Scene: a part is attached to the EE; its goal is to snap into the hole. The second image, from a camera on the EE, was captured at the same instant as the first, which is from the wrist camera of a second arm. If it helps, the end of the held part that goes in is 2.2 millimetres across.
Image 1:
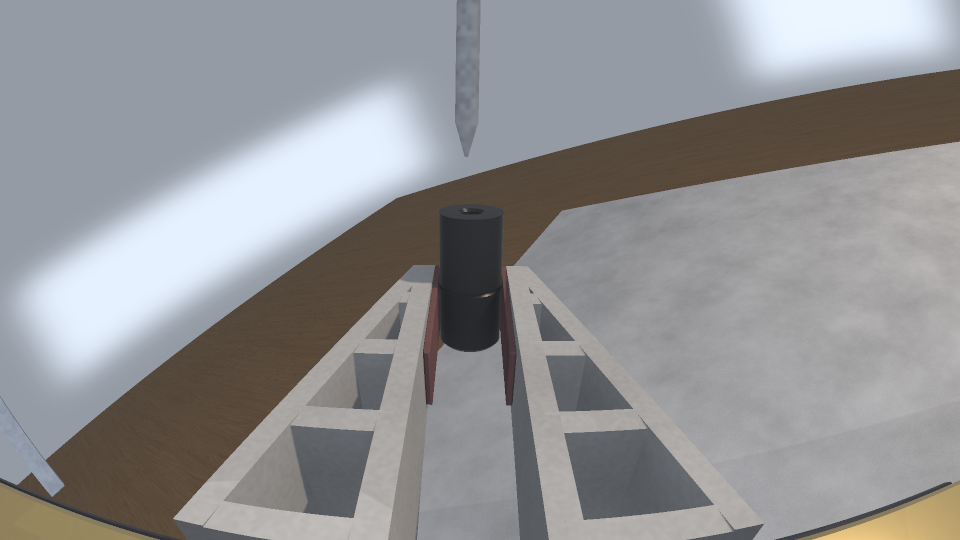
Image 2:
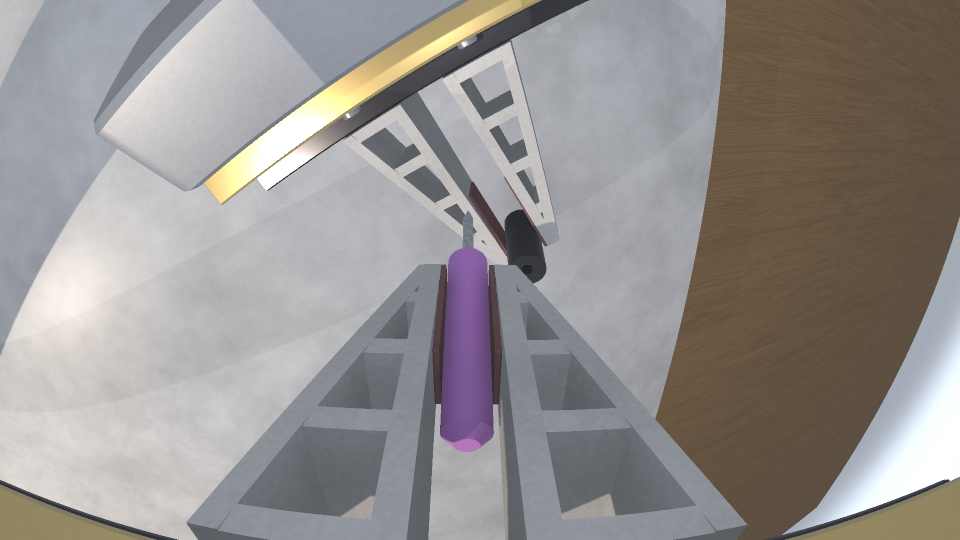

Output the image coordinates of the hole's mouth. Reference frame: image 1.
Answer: (471, 211)
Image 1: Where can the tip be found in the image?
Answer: (466, 156)
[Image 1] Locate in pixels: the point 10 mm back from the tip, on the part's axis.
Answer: (467, 50)
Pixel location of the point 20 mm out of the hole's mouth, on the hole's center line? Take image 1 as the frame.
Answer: (473, 89)
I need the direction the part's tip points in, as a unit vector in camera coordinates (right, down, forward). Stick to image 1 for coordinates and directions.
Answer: [-0.02, 0.94, 0.35]
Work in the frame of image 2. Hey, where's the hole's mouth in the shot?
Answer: (527, 270)
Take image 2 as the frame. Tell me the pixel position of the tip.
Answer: (468, 211)
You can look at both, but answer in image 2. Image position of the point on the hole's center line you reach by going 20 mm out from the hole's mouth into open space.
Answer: (534, 321)
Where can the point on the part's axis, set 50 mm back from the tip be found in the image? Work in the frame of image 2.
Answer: (466, 399)
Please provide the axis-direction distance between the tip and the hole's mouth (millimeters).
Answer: 13.4 mm
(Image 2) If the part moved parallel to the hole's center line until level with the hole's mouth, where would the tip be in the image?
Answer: (468, 181)
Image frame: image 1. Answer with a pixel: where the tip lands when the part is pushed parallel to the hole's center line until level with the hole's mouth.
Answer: (465, 289)
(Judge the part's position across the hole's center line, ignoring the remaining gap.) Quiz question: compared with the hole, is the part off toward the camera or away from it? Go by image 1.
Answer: Toward it
